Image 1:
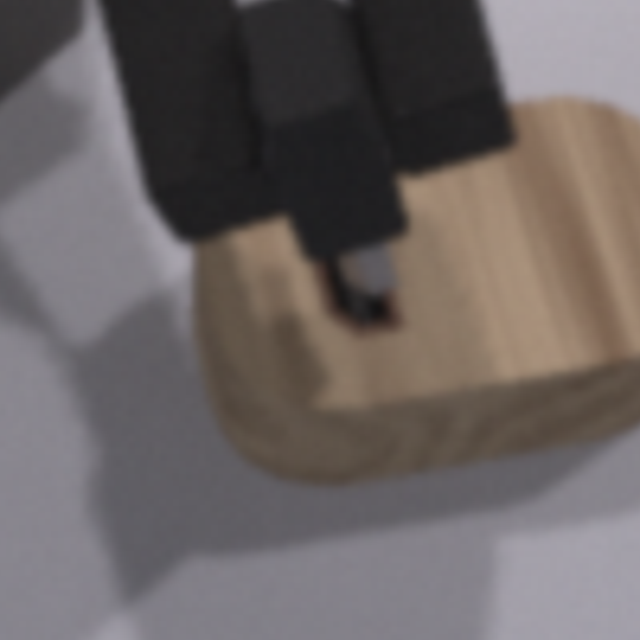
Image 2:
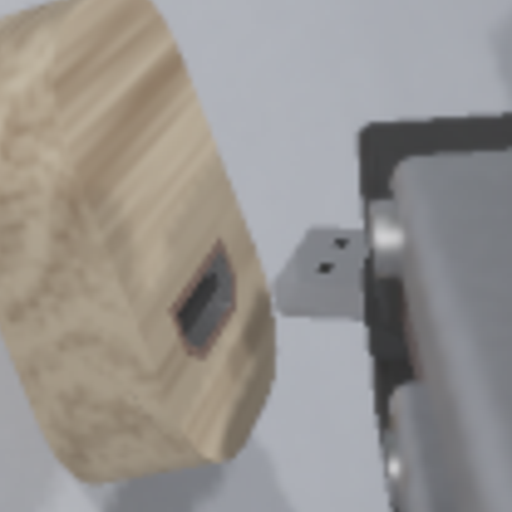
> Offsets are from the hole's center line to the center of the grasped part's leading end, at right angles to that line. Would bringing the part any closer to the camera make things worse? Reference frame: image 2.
No
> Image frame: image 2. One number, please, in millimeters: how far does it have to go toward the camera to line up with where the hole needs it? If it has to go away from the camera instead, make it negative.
+2 mm
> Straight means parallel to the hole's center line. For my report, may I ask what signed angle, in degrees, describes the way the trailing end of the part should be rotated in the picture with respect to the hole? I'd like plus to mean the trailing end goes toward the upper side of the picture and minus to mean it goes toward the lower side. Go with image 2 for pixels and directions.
+15°
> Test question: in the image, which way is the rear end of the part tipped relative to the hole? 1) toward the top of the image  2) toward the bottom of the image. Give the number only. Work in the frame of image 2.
2
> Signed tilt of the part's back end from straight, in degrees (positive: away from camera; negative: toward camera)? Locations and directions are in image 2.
+6°
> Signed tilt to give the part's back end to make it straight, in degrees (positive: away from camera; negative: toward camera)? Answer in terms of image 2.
-6°
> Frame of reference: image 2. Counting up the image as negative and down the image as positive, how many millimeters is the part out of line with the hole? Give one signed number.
-1 mm
